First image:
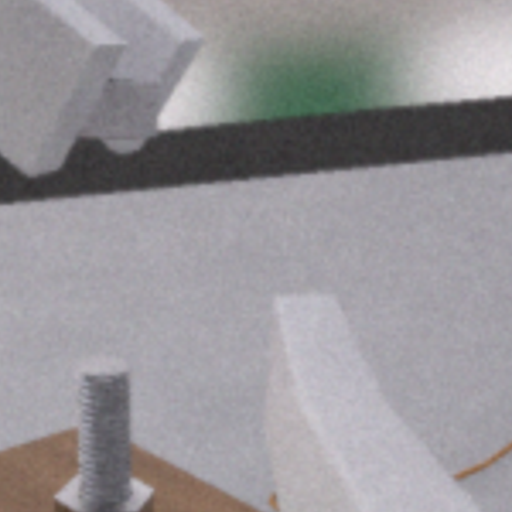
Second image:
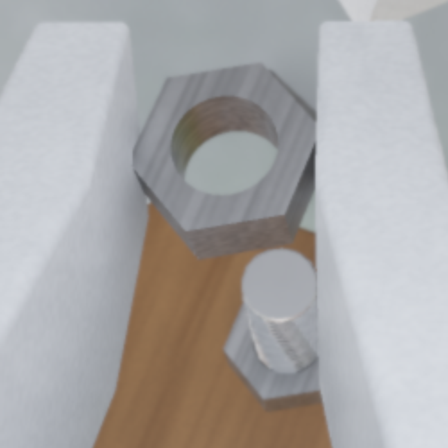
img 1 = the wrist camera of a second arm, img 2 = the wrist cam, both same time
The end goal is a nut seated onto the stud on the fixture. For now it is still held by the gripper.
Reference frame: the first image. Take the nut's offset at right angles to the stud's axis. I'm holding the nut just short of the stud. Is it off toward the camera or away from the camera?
It's off away from the camera.
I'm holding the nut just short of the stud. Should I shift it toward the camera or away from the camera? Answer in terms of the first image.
I should shift it toward the camera.
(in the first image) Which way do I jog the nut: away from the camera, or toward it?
toward
